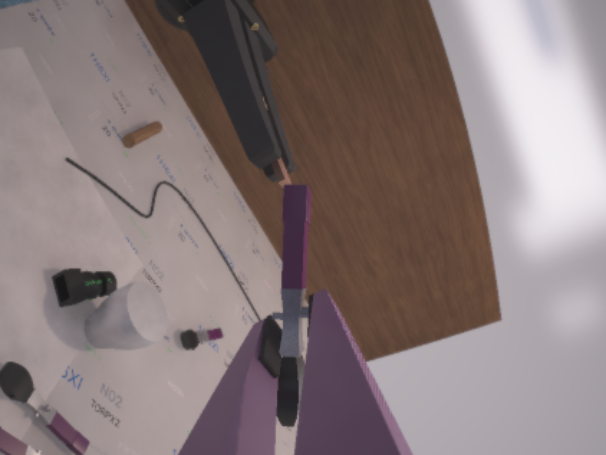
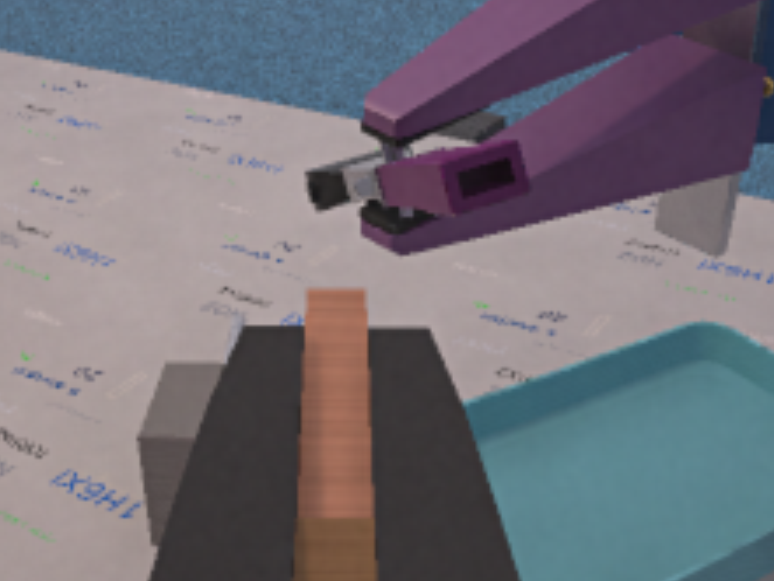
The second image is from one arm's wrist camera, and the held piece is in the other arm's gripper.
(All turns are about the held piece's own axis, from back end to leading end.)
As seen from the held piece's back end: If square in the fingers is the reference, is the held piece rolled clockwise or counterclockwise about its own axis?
Clockwise
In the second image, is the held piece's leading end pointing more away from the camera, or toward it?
Toward
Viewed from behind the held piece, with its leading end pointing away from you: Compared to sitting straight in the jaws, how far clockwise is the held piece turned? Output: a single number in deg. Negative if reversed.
9
